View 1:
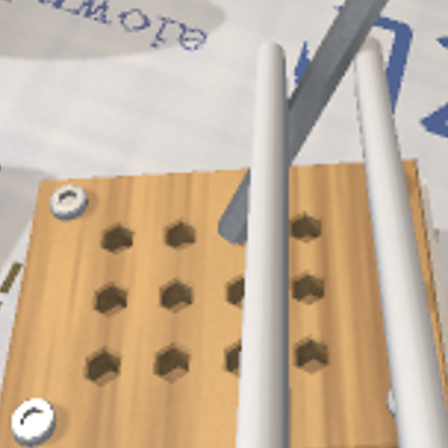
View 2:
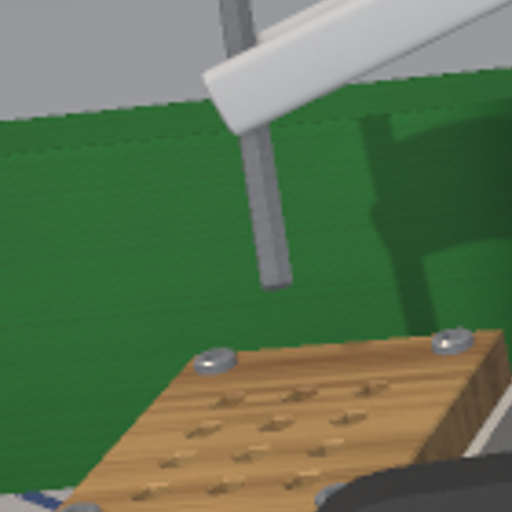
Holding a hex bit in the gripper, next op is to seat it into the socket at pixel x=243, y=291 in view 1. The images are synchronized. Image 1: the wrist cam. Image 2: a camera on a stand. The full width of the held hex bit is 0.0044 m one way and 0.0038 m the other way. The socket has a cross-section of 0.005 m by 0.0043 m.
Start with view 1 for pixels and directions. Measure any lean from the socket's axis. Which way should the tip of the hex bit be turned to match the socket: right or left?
Right
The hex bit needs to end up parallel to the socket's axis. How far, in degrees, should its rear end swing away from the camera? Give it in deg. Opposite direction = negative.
-5
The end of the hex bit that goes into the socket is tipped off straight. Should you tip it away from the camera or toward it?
away
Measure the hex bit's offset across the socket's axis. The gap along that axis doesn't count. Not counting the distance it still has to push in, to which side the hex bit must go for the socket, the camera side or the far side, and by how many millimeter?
To the far side, 4.3 mm.
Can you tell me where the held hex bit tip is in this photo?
[231, 232]
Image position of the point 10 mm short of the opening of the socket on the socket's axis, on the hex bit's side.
[237, 248]
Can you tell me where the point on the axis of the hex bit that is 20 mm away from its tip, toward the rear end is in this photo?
[295, 123]
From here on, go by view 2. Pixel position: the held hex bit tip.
[277, 287]
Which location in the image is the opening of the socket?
[276, 423]
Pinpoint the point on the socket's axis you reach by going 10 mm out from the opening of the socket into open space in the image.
[261, 354]
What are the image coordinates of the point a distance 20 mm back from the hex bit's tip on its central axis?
[255, 140]
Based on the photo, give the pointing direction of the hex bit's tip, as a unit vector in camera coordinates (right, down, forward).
[0.19, 0.96, -0.22]
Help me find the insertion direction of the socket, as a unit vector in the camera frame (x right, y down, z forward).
[0.15, 0.95, 0.29]
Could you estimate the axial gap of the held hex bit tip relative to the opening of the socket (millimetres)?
19.1
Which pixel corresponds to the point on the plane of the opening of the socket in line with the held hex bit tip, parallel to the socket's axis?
[307, 420]
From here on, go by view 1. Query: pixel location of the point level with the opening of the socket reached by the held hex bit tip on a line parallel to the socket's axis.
[243, 318]
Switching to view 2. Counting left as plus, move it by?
3.9 mm
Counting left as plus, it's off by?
-3.9 mm
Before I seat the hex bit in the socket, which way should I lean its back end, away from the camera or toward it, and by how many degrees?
Toward the camera, by 29 degrees.
